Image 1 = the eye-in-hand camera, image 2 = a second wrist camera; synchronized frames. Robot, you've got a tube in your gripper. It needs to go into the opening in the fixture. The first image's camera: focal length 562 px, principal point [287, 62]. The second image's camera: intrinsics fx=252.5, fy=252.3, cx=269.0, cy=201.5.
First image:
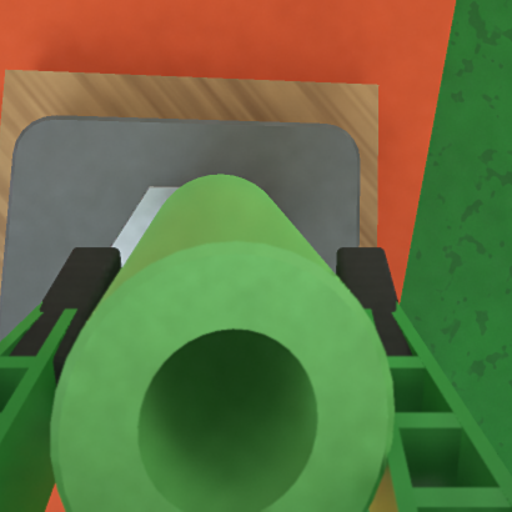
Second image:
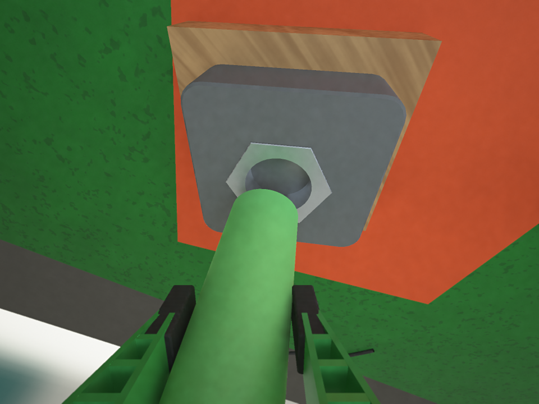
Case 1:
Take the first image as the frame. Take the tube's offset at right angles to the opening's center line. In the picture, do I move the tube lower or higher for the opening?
Move it lower in the picture.
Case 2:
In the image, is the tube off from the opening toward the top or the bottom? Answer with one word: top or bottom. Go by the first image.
top
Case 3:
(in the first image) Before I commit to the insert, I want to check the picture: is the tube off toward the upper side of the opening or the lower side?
It's off toward the upper side in the picture.
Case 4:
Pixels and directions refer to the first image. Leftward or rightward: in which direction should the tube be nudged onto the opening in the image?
Leftward
